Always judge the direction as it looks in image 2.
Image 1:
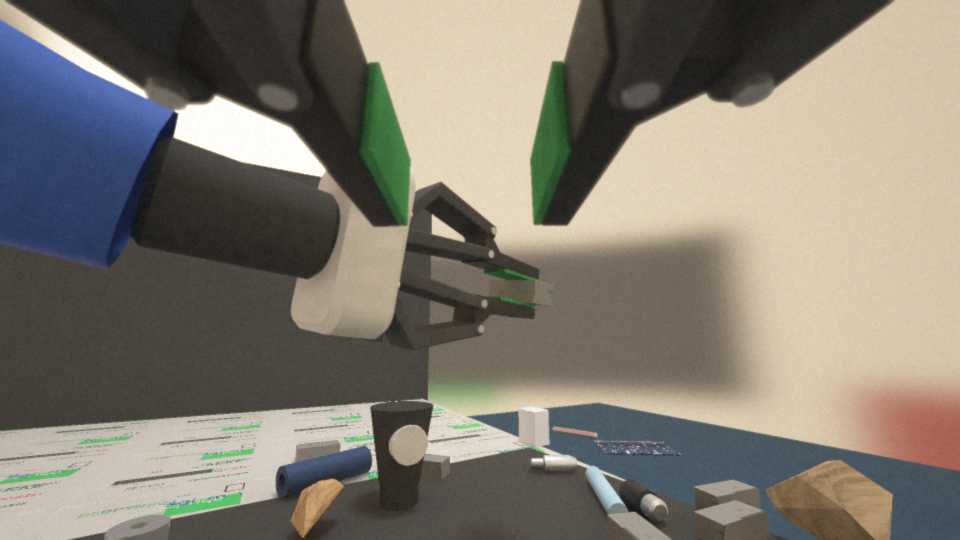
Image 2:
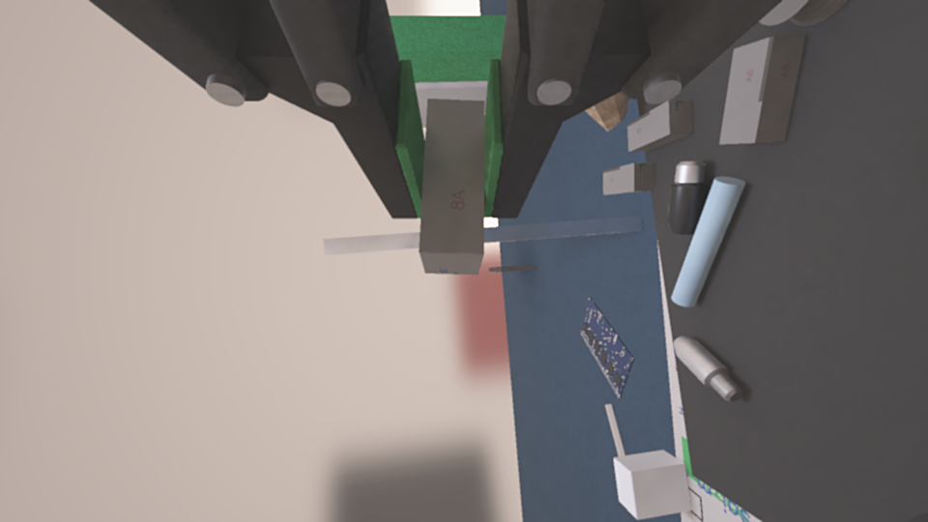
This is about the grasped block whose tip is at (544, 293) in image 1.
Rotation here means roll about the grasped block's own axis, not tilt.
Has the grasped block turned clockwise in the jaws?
yes
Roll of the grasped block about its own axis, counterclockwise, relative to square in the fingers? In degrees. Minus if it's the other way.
-2
